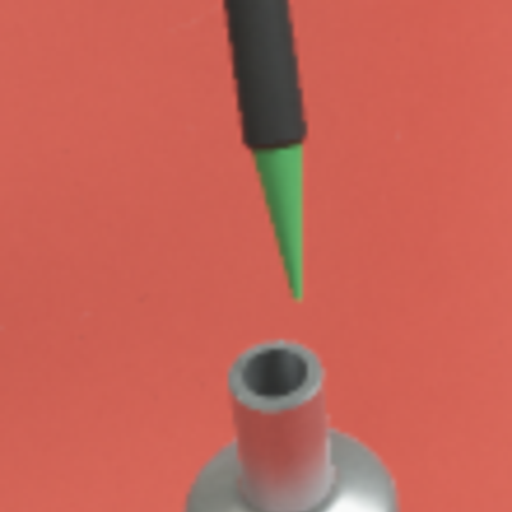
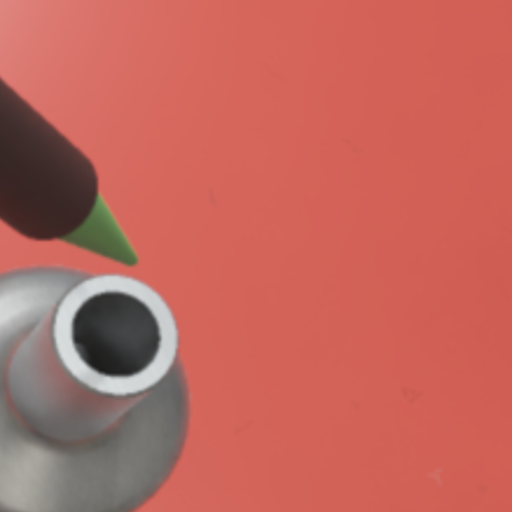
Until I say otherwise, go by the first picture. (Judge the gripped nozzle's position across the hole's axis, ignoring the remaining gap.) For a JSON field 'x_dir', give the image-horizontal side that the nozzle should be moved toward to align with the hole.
left

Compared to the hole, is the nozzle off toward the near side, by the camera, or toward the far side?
Toward the far side, 1.5 mm.

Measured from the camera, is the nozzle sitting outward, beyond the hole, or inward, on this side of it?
Outward

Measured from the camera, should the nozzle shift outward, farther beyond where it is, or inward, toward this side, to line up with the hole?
Inward

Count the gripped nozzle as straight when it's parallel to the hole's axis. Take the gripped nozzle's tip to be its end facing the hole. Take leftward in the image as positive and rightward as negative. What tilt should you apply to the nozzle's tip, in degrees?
2°

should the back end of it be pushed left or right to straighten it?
right

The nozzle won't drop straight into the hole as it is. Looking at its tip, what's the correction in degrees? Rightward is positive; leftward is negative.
-2°

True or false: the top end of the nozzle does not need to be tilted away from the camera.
True

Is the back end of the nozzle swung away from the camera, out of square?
Yes
